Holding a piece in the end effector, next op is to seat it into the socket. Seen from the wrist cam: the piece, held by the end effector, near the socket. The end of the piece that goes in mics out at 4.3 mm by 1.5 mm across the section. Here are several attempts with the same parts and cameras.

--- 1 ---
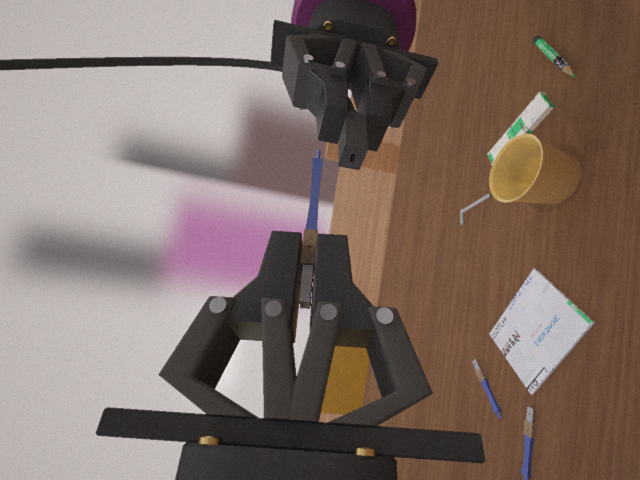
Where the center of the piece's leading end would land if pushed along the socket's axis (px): (319, 145)
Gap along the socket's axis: 4.9 mm

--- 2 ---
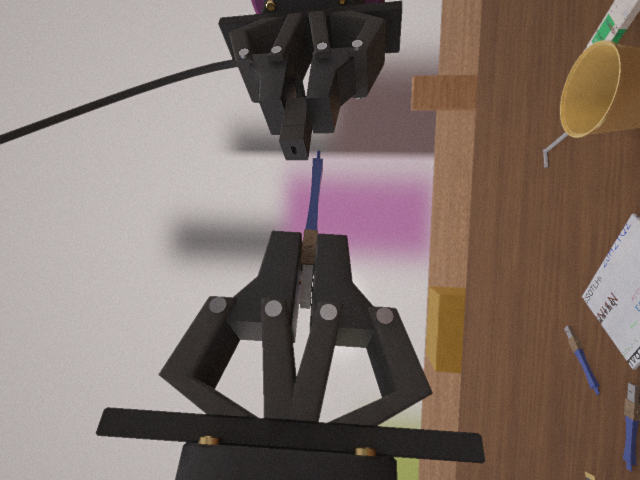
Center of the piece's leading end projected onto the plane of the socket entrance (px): (319, 152)
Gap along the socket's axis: 0.9 mm

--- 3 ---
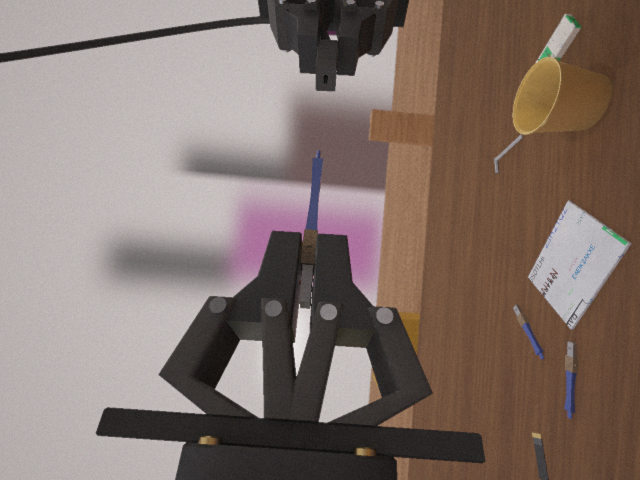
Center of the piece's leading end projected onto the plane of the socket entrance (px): (325, 79)
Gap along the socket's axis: 50.2 mm

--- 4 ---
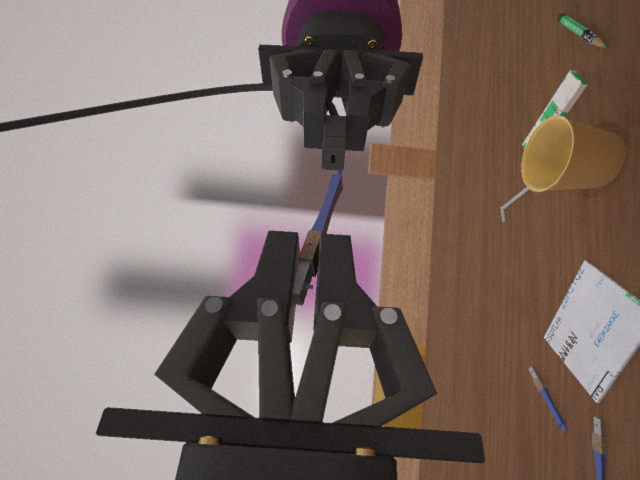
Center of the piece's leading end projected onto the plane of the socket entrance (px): (340, 159)
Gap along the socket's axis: 8.8 mm

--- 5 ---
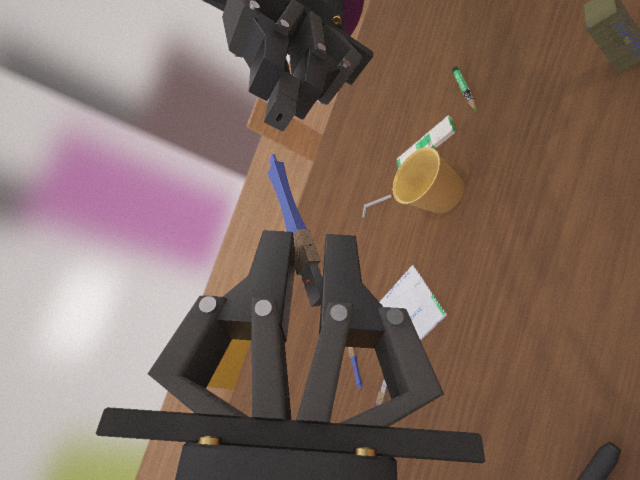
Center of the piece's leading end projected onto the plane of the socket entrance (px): (279, 117)
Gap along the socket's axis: 24.5 mm

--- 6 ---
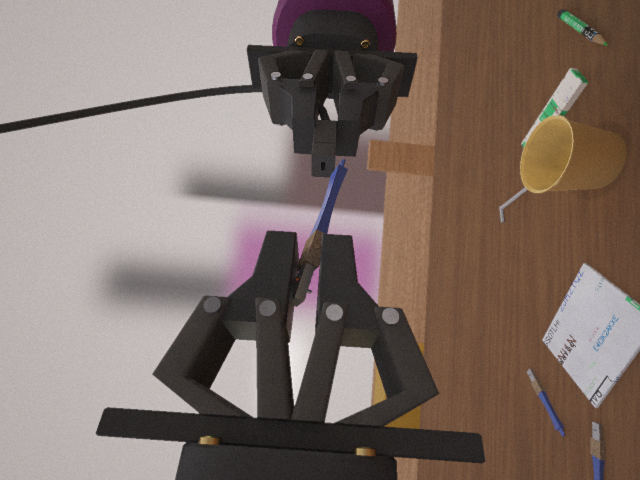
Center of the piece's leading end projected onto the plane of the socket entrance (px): (342, 160)
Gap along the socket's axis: 0.9 mm

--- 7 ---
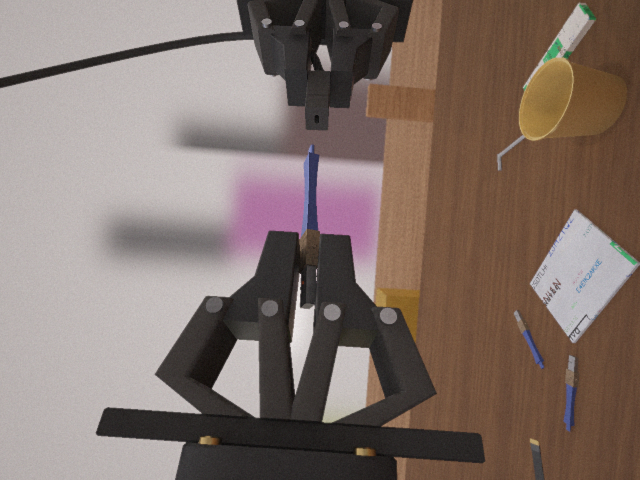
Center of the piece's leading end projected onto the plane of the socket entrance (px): (314, 114)
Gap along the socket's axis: 18.5 mm

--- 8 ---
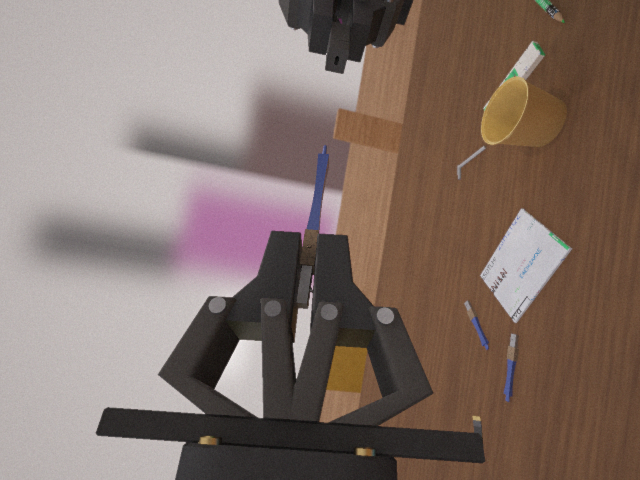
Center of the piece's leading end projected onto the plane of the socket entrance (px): (332, 55)
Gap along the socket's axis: 64.9 mm
